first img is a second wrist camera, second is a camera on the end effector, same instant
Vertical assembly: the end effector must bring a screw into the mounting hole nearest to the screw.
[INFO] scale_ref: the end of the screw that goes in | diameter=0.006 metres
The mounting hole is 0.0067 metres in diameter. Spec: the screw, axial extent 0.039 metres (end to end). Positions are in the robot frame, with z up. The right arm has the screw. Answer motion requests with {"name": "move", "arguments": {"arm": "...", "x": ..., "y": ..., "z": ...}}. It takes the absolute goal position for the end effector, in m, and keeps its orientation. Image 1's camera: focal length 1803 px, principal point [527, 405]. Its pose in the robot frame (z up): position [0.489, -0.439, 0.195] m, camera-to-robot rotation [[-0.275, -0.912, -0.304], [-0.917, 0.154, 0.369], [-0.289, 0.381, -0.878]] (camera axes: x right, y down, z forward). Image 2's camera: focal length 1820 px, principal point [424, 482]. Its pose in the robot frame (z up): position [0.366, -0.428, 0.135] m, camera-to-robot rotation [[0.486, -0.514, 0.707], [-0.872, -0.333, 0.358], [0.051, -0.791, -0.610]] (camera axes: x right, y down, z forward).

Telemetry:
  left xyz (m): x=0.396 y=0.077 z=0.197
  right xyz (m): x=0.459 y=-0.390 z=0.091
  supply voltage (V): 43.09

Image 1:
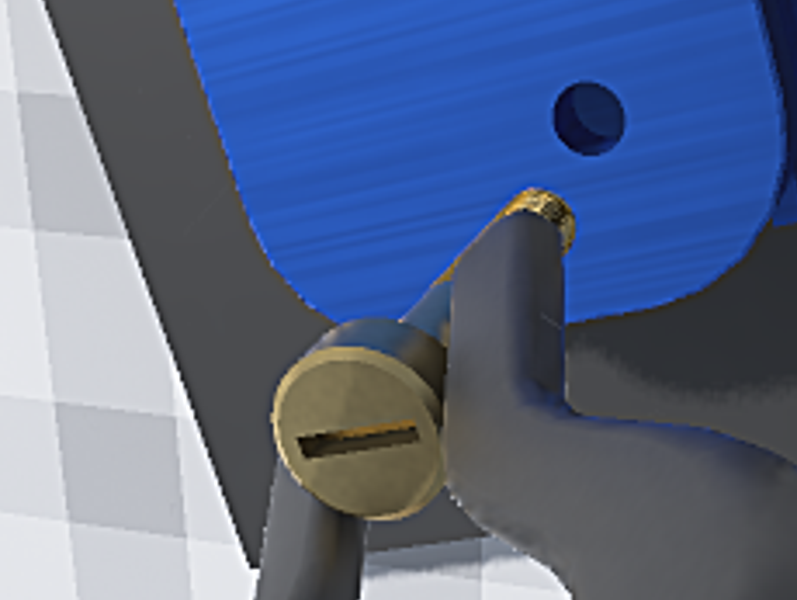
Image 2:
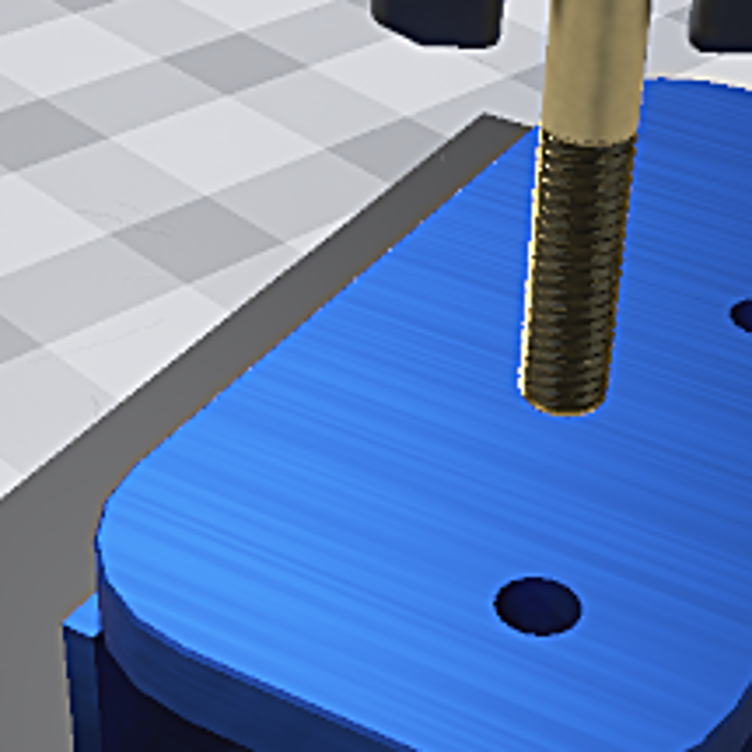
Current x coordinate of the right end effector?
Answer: 0.459 m
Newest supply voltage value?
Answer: 43.09 V
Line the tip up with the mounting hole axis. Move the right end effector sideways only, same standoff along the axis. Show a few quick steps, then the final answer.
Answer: Now at x=0.459 y=-0.390 z=0.091
Move by x=0.003 y=0.001 z=0.000
x: 0.459 + 0.003 = 0.462
y: -0.390 + 0.001 = -0.389
z: 0.091 + 0.000 = 0.091
Answer: {"name": "move", "arguments": {"arm": "right", "x": 0.462, "y": -0.389, "z": 0.091}}
